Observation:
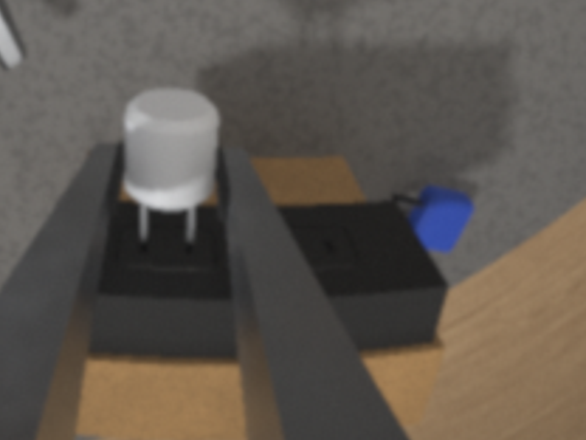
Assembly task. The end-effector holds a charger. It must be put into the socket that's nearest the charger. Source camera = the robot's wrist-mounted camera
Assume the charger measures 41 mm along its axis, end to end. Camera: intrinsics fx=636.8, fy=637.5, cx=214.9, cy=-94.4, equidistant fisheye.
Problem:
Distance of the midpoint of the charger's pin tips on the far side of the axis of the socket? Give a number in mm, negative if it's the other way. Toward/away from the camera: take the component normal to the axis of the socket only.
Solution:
0.0
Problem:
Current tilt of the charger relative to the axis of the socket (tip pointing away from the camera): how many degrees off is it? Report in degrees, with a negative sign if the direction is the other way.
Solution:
0
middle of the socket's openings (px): [166, 246]
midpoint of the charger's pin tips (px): [167, 237]
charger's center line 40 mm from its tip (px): [172, 109]
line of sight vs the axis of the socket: 55°
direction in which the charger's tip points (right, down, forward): [-0.06, 1.00, 0.07]
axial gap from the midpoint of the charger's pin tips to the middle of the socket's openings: 3.4 mm
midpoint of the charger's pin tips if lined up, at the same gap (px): [167, 237]
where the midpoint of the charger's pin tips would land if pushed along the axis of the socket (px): [166, 246]
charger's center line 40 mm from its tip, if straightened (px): [171, 108]
